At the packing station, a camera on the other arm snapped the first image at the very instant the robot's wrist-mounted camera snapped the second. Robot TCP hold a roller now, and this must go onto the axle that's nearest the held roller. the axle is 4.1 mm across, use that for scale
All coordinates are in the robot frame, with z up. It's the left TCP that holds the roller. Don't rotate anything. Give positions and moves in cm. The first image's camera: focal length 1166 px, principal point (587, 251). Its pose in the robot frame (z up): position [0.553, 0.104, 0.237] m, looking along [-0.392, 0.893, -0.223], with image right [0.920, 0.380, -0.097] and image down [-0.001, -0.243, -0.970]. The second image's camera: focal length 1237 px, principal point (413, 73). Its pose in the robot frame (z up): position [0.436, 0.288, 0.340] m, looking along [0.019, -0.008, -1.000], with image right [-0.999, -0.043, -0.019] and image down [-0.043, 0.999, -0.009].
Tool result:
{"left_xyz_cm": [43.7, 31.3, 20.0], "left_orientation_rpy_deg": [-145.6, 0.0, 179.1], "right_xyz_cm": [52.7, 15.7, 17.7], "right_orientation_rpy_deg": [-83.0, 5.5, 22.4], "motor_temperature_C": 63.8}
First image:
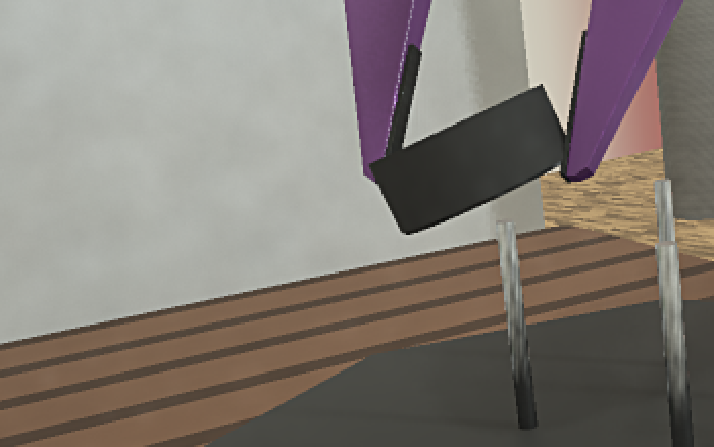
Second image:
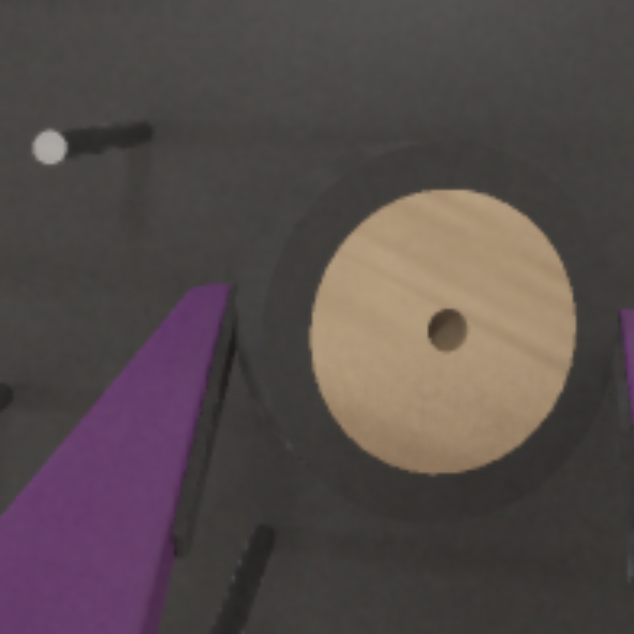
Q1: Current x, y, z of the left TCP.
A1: [43.7, 31.3, 20.0]
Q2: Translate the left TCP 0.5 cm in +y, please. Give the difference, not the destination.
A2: [0.0, 0.5, 0.0]
